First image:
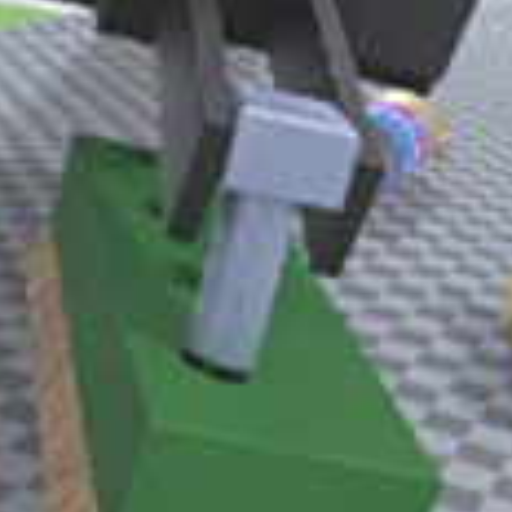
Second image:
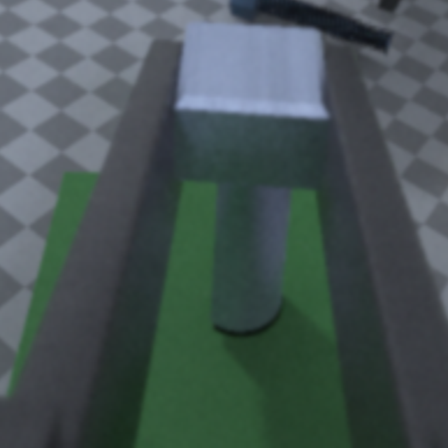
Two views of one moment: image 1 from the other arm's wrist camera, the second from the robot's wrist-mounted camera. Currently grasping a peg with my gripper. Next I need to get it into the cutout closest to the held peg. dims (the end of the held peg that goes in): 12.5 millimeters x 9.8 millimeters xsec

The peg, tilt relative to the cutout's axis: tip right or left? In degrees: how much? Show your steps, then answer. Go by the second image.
Tip at [237, 292]
30 mm back along its center line: [248, 125]
If it were straight, that would be at [239, 124]
The difference has a component of 9.2 px right
At about 7.88 px/mm, that's 9.2 / 7.88 = 1.2 mm
Its tail end leans asin(1.2 / 30) = 2° that way, so its tip points left
Final answer: 2° left
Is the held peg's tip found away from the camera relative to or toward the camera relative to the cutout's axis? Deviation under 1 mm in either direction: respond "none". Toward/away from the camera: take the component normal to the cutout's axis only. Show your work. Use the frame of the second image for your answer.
The second image: tip at [237, 292], cutout at [239, 298]
The first image: tip at [225, 352], cutout at [220, 364]
Let g be the gap along the axis, d the offset away from the second image's camera, and s the offset to the right in the second image
s ≈ -0.3 mm
In the second image it looks 0.7 mm out along the axis: 0.65 g + 0.76 d = 0.7
In the first image it looks 2.1 mm out along the axis: 0.93 g - 0.35 d - 0.1 s = 2.1
Solving: g = 1.9 mm, d = -0.7 mm
Final answer: none
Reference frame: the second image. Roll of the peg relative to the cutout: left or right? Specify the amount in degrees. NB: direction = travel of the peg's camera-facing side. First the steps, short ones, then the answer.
Across its tip, its midline runs from [202, 290] to [271, 295]
Matched to the cutout, that would run from [202, 291] to [271, 294]
So it's rolled about 2° left
Final answer: 2° left
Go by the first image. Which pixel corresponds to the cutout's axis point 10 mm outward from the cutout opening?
[239, 306]
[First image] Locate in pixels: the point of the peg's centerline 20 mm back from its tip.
[258, 231]
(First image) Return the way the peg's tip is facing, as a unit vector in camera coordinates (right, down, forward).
[-0.21, 0.86, 0.47]
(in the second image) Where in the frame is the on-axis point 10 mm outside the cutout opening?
[240, 247]
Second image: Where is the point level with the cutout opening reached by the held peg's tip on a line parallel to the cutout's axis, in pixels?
[237, 302]
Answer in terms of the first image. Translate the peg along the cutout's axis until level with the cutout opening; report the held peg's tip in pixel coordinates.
[221, 363]
